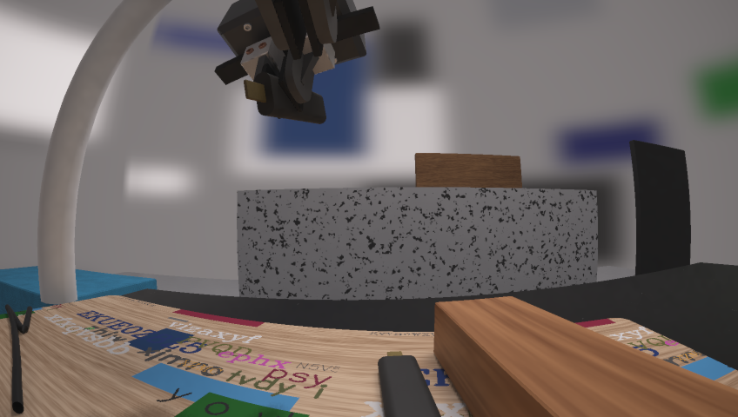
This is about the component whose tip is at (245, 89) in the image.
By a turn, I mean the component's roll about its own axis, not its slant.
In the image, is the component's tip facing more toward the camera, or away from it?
toward
